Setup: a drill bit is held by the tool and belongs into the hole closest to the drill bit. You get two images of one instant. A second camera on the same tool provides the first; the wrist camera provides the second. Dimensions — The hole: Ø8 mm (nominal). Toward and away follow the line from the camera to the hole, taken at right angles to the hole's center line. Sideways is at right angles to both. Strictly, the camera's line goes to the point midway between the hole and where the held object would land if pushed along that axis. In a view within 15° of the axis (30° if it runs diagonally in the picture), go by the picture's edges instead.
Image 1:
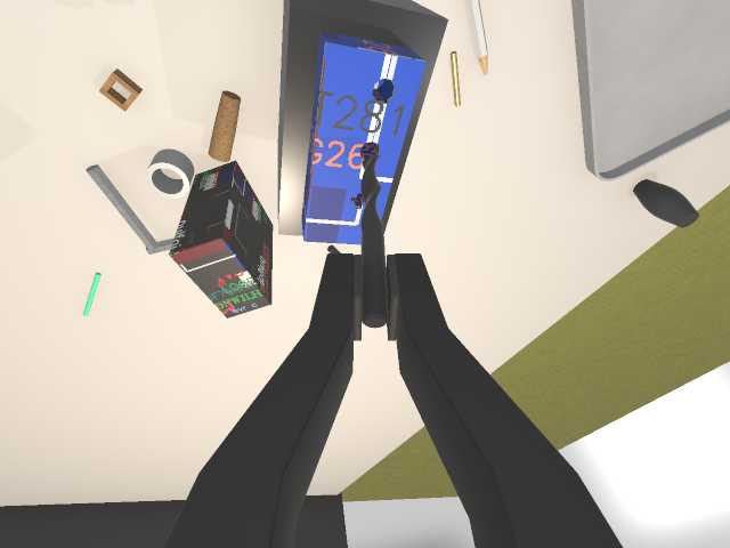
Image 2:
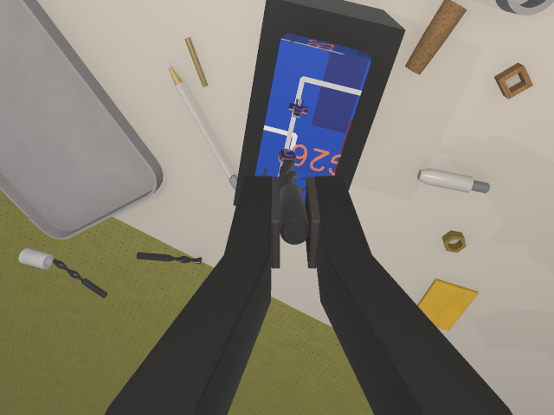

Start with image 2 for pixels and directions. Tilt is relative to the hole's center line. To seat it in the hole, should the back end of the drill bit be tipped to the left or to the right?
left
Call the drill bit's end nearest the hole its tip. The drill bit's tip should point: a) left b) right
b
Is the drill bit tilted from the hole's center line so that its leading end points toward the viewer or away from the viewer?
Away
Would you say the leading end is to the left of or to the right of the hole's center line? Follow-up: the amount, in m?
0.001 m right
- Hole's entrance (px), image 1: [370, 152]
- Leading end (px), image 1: [370, 160]
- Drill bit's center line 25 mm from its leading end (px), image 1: [371, 207]
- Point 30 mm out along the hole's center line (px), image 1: [387, 192]
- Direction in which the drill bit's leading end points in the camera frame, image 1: [0.00, -0.83, 0.55]
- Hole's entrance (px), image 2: [286, 157]
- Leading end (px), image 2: [287, 165]
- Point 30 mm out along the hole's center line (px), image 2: [275, 190]
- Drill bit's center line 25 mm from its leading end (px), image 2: [289, 182]
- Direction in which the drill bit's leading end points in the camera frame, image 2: [0.00, -0.35, 0.94]
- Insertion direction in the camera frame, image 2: [0.16, -0.52, 0.84]
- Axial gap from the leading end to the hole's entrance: 0.007 m
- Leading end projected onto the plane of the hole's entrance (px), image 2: [289, 158]
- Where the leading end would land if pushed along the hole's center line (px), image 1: [367, 151]
